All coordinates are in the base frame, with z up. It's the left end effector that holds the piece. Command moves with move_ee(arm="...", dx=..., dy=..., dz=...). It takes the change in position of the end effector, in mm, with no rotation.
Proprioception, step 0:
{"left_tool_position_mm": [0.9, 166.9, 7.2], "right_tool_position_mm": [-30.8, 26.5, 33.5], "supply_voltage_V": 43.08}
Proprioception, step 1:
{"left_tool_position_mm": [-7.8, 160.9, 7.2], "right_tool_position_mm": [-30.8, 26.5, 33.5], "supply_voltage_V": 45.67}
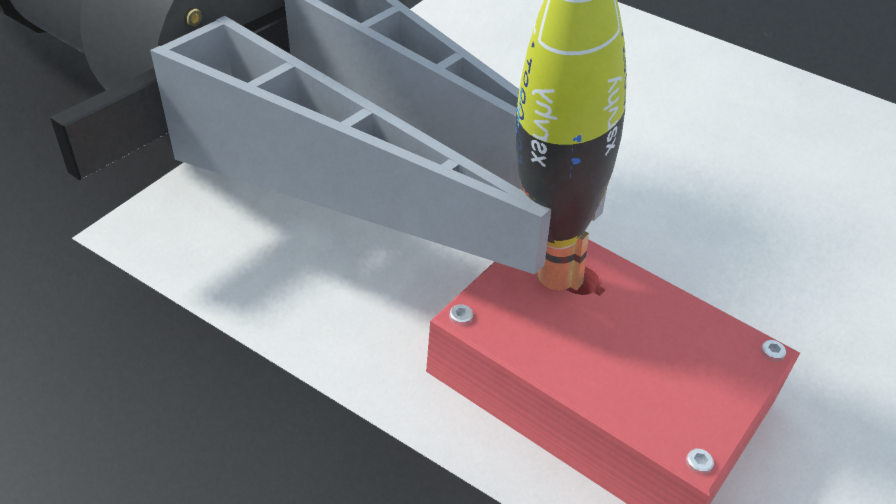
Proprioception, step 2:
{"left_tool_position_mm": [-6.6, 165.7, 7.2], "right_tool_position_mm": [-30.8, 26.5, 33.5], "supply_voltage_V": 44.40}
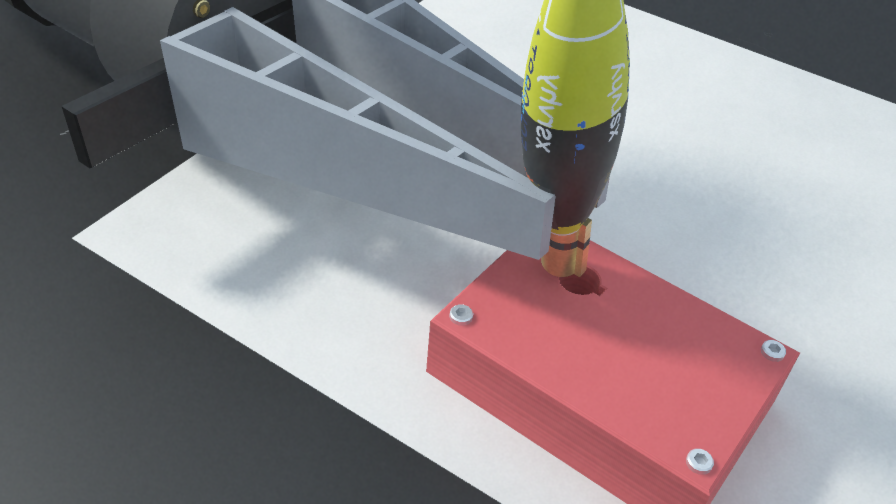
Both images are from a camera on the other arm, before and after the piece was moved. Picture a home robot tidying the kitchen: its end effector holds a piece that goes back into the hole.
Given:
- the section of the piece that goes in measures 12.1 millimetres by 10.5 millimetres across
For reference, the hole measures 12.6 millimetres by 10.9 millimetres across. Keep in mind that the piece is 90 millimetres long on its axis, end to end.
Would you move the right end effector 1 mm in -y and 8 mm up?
move_ee(arm="right", dx=0.0, dy=-1.0, dz=8.0)
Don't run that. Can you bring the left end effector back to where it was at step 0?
move_ee(arm="left", dx=7.5, dy=1.2, dz=0.0)
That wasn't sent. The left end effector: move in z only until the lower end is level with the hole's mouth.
move_ee(arm="left", dx=0.0, dy=0.0, dz=-2.5)
